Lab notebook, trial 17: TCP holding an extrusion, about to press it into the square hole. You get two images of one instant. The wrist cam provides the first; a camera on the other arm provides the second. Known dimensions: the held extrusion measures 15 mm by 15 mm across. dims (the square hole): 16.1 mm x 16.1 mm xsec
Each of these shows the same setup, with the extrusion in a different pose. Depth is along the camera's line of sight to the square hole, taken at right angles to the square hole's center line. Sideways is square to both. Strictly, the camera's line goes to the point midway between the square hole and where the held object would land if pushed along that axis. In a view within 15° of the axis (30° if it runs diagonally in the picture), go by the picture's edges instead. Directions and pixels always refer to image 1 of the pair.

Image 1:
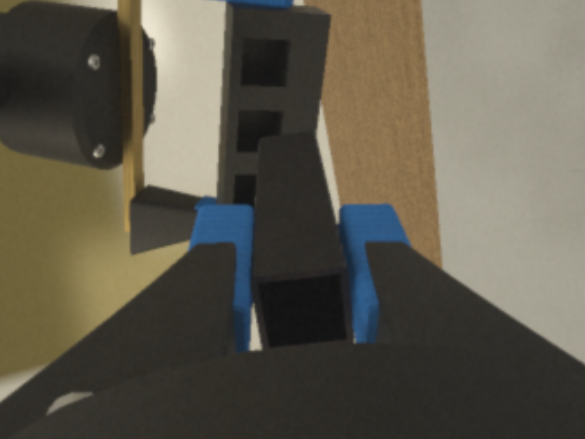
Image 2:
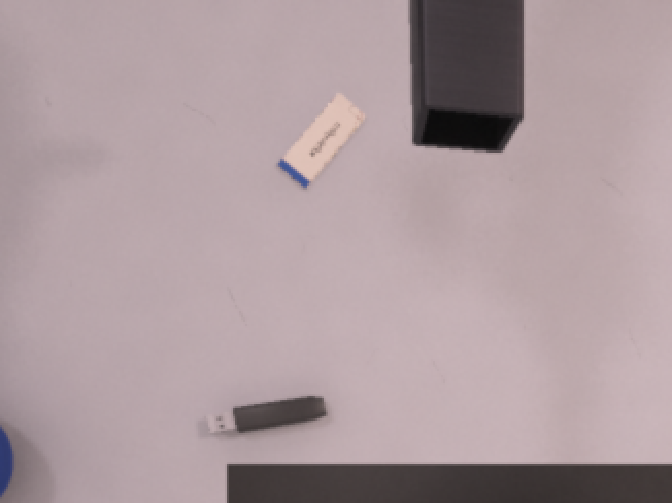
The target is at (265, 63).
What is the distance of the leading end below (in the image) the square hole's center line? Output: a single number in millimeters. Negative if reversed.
+14.1
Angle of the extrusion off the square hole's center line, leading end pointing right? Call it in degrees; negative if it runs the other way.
+11
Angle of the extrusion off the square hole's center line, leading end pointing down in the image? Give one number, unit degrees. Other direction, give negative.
+1

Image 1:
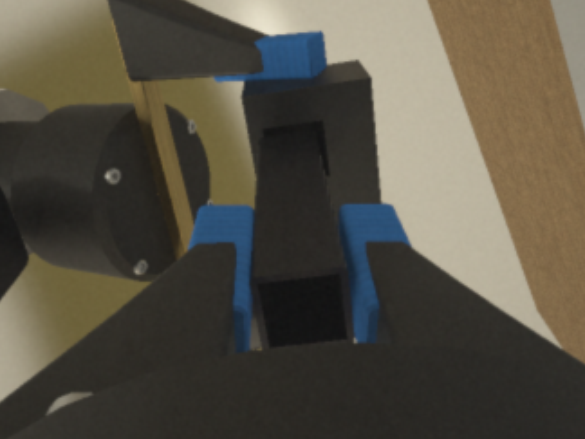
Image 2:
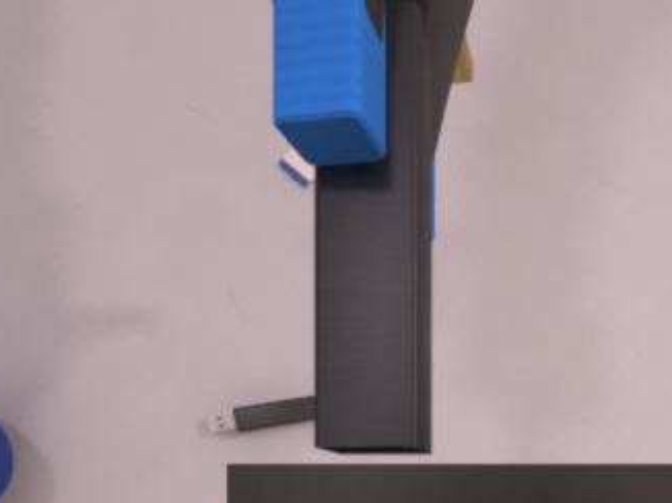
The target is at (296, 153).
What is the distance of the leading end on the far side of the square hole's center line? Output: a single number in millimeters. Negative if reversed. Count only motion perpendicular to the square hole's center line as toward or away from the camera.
+1.0
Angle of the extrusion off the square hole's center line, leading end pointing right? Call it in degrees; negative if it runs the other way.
0
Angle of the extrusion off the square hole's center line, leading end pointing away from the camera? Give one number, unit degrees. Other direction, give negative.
0

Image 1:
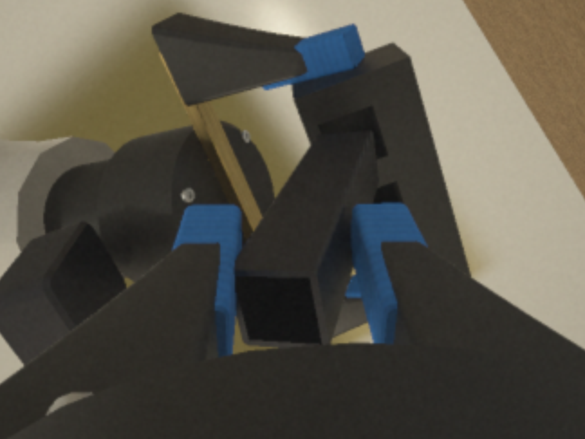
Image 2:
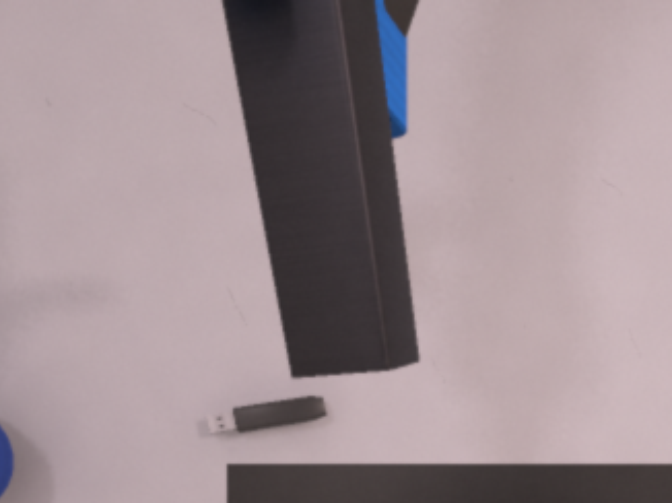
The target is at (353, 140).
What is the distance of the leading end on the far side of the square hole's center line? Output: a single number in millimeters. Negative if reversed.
-1.5
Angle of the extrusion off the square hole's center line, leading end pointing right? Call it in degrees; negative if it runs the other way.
+17

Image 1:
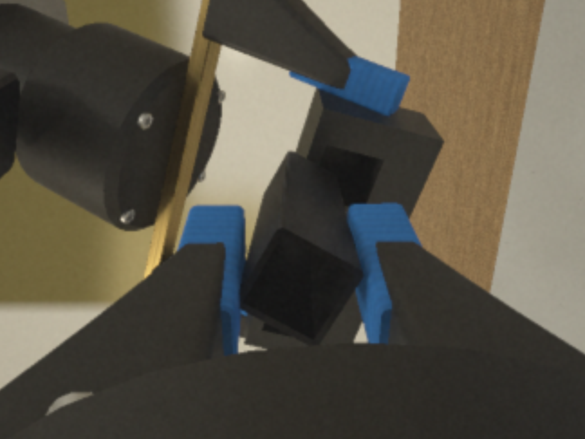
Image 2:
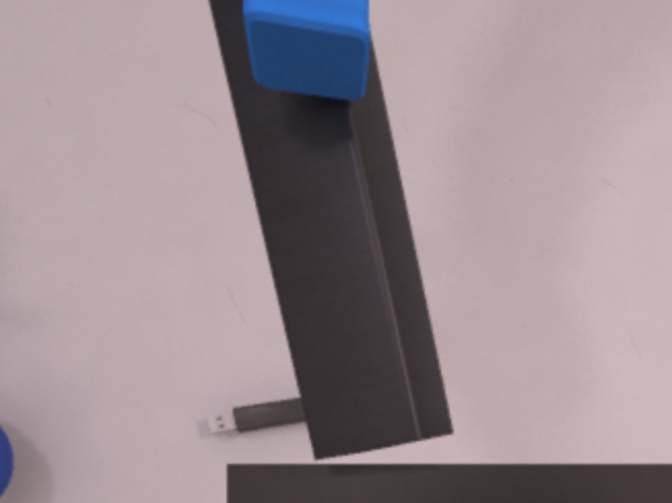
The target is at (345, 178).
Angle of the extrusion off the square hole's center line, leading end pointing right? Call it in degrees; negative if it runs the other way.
0
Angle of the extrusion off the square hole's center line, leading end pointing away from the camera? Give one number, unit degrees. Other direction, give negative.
+13

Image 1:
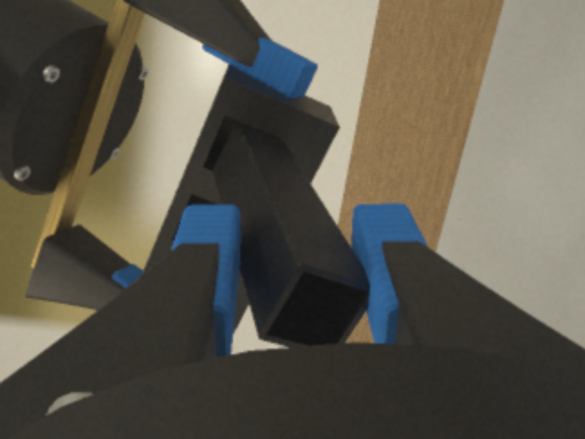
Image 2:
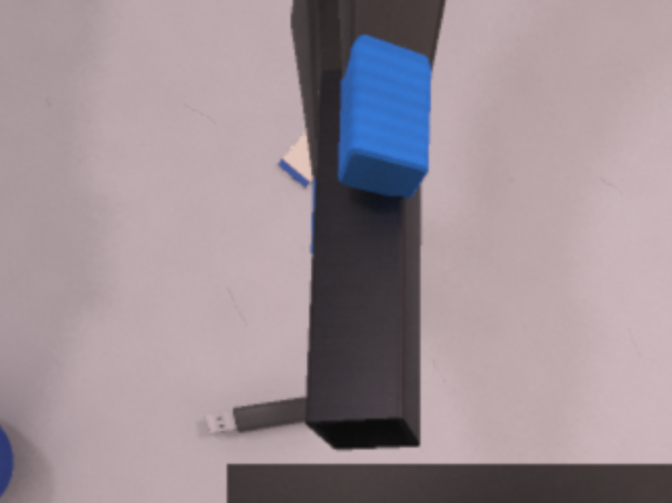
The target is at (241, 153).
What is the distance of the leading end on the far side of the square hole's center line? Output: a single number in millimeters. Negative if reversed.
-0.9
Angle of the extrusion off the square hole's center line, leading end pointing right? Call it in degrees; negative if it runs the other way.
-12
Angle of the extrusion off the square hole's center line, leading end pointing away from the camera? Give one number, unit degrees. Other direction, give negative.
-2
